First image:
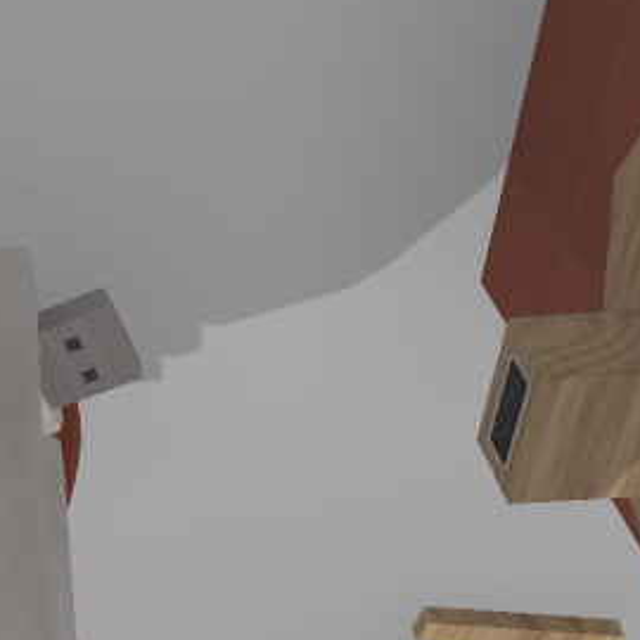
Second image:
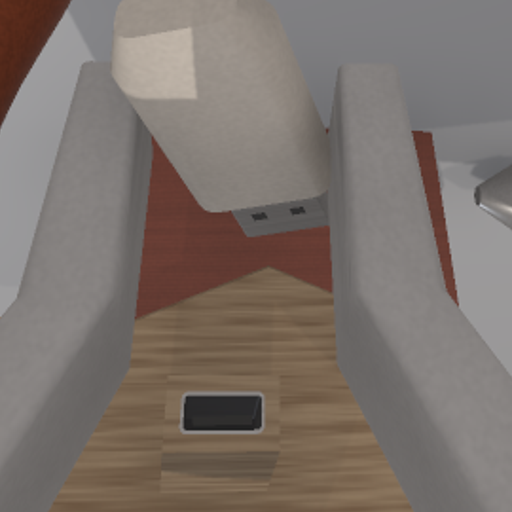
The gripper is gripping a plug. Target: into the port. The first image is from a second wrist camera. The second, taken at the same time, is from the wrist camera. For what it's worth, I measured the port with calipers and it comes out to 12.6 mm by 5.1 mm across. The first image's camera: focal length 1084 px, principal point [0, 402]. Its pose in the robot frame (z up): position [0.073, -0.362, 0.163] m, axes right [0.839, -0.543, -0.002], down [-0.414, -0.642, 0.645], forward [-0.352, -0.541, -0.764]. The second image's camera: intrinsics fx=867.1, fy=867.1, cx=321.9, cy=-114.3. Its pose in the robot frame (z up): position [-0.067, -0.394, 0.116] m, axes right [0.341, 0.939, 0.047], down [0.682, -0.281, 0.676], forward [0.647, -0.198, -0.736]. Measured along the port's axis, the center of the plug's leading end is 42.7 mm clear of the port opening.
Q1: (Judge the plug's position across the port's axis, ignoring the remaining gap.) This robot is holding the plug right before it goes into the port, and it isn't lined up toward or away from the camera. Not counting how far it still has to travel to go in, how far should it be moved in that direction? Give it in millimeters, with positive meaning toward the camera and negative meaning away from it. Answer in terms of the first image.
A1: +5.3 mm
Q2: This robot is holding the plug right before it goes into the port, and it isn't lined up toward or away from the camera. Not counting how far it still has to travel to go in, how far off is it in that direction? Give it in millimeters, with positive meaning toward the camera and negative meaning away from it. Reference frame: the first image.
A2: -5.3 mm
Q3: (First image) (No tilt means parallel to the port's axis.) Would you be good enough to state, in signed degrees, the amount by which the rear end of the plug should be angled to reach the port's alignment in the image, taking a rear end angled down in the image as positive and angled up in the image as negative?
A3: -15.8°
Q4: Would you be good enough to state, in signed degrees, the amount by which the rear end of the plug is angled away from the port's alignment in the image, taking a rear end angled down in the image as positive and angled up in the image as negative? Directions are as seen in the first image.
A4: +15.8°
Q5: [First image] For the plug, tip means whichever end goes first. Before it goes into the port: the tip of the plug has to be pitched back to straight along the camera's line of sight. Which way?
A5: Away from the lens
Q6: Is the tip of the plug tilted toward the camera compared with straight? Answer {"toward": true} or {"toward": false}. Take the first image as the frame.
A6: {"toward": true}
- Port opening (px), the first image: [508, 412]
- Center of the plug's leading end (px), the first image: [124, 332]
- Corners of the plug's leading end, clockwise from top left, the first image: [104, 285], [139, 356], [143, 379], [107, 306]
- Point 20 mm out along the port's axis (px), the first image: [330, 424]
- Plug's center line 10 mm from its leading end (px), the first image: [48, 361]
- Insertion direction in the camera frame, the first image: [1.00, -0.07, -0.06]
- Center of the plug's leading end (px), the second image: [288, 216]
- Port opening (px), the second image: [222, 412]
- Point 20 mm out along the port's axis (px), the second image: [230, 367]
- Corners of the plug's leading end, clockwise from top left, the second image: [247, 207], [329, 195], [331, 225], [247, 238]
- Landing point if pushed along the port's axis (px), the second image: [261, 334]
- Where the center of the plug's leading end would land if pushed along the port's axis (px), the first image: [483, 307]
